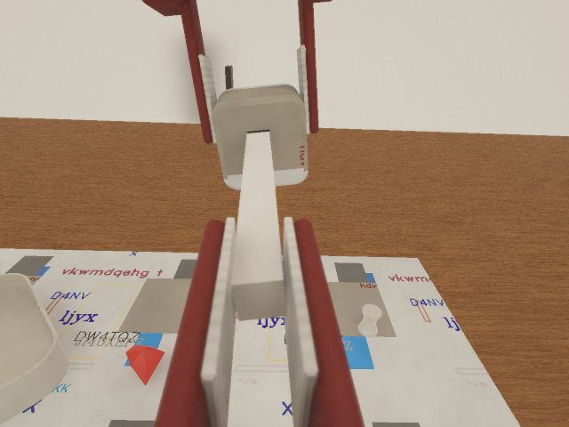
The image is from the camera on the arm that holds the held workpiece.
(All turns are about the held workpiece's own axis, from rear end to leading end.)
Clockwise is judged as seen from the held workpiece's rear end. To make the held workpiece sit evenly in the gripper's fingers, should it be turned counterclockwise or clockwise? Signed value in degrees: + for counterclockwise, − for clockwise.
-7
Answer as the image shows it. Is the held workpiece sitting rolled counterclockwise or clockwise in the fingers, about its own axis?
counterclockwise
